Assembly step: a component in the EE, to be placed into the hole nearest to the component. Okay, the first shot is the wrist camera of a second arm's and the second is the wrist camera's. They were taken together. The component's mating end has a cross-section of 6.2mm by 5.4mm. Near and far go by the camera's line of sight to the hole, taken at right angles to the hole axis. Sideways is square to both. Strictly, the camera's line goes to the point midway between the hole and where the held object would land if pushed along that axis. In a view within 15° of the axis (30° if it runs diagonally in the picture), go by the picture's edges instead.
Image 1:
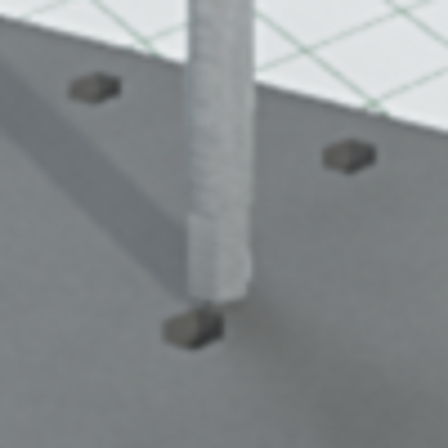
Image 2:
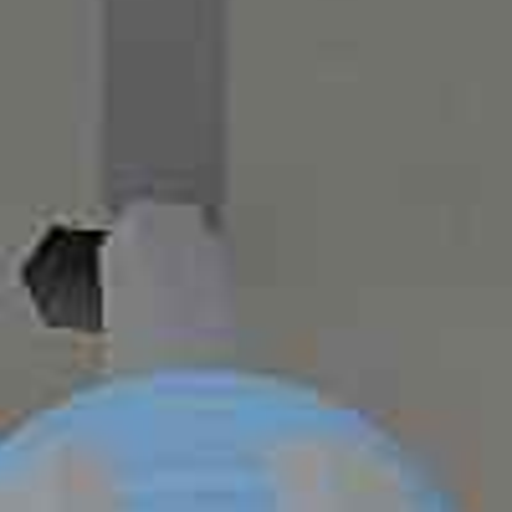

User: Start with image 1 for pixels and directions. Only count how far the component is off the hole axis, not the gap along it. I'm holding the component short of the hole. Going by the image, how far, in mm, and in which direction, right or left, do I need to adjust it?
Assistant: 2.6 mm, left
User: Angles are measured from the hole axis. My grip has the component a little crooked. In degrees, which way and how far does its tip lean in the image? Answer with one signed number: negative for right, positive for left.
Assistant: 5.5°
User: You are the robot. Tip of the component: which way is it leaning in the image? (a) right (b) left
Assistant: b
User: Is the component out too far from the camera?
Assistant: Yes
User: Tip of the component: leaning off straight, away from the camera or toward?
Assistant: Toward
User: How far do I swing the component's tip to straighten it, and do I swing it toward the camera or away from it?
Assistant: 7.0°, away from the camera
